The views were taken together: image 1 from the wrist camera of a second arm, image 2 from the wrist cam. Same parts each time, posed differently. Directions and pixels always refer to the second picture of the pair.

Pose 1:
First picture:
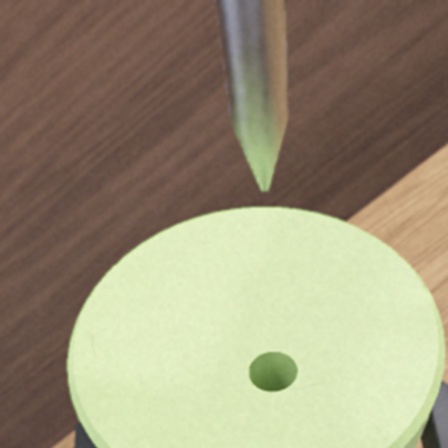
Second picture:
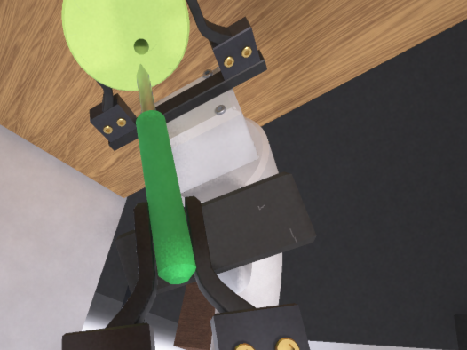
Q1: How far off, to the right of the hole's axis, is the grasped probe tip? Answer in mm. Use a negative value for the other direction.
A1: -1.1
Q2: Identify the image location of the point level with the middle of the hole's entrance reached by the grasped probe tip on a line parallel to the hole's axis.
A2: [136, 35]

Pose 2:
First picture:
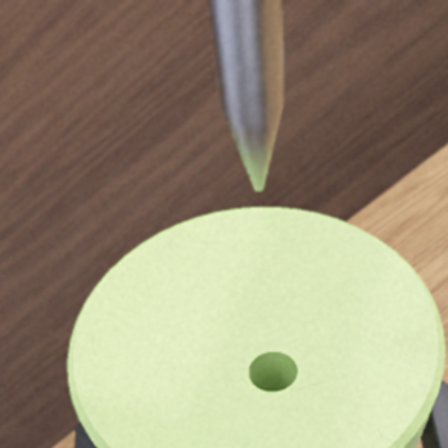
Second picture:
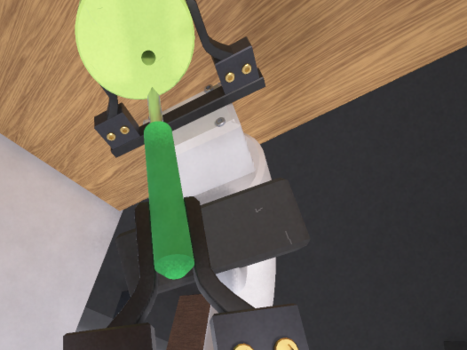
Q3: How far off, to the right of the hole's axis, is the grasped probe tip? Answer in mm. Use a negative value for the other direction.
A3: 0.0
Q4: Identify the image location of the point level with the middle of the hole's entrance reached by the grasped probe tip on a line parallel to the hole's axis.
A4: [148, 57]

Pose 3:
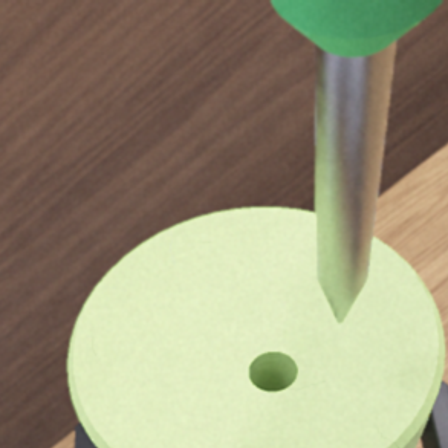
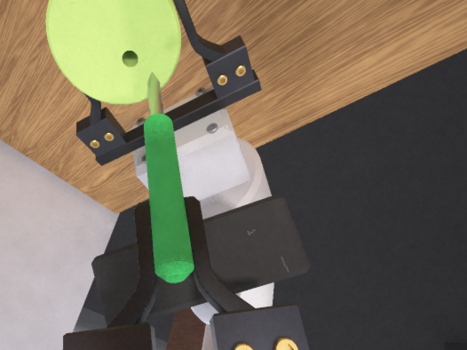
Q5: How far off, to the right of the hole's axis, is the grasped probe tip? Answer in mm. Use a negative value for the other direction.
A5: 6.9
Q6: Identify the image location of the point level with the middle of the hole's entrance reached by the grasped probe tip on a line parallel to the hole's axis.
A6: [150, 58]
